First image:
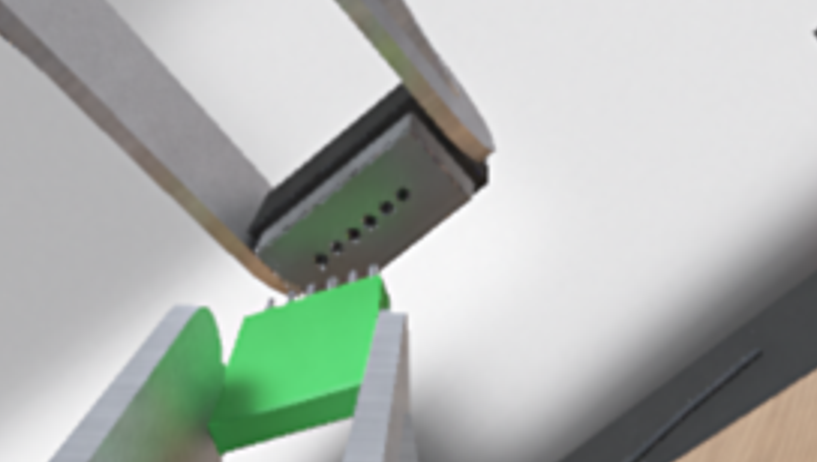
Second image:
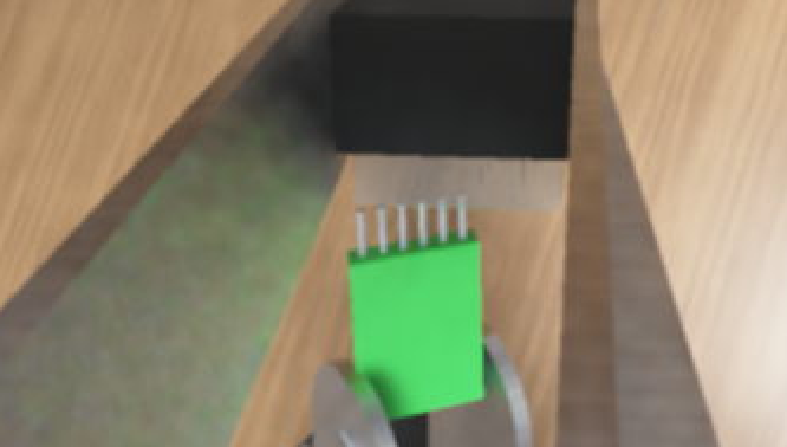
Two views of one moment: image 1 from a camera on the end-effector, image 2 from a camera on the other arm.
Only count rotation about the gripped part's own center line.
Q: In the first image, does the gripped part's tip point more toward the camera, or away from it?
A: away

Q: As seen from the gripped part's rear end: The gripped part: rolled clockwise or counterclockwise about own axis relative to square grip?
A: counterclockwise

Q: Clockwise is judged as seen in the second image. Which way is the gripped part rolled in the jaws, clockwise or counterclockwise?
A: clockwise
